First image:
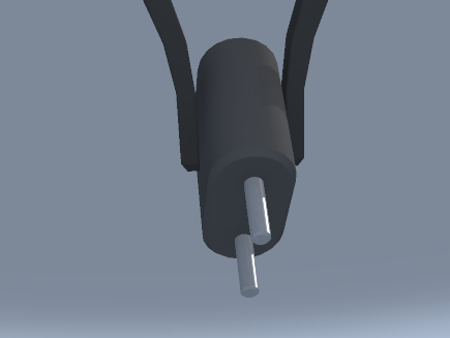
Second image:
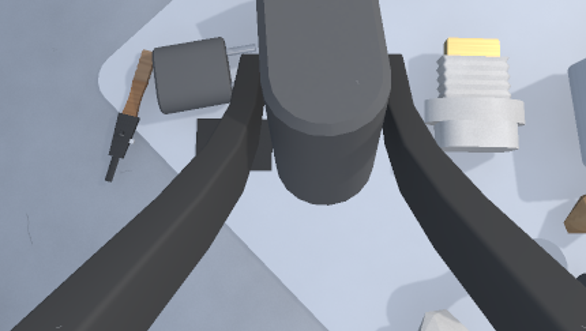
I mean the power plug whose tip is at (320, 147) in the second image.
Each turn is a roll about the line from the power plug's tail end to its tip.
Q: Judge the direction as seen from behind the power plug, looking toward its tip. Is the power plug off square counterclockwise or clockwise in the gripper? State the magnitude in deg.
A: 6° counterclockwise
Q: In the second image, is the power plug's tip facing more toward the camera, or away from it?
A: Away
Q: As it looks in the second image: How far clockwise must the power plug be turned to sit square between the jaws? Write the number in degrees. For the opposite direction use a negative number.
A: +6
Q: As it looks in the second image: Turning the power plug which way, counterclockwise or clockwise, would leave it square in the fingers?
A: Clockwise
